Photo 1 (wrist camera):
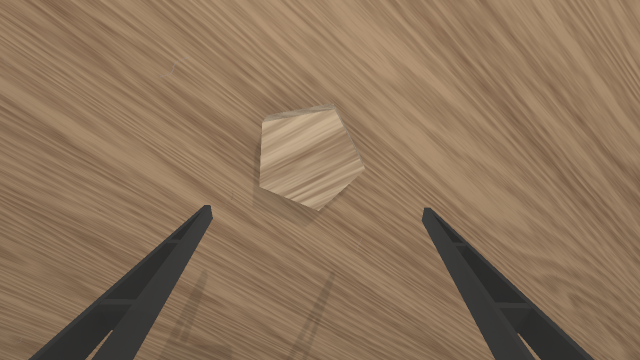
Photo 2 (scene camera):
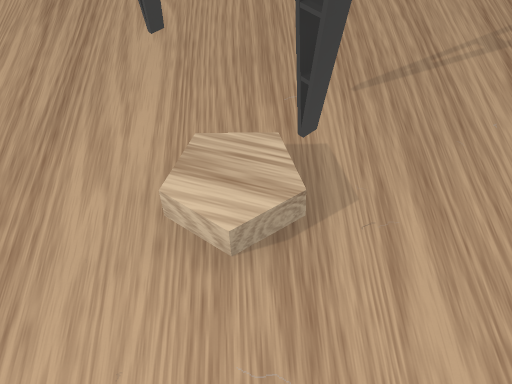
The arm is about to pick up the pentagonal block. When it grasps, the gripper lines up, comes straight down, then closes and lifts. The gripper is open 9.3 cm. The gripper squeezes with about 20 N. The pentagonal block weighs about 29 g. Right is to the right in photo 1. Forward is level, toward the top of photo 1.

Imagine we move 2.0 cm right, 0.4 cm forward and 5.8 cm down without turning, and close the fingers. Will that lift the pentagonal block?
No

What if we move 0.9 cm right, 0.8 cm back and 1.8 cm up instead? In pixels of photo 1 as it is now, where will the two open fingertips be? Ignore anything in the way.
[221, 253] and [457, 256]

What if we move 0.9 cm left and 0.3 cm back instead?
[192, 217] and [401, 220]

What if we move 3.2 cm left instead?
[139, 211] and [350, 214]

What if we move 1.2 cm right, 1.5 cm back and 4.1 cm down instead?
[259, 195] and [416, 197]
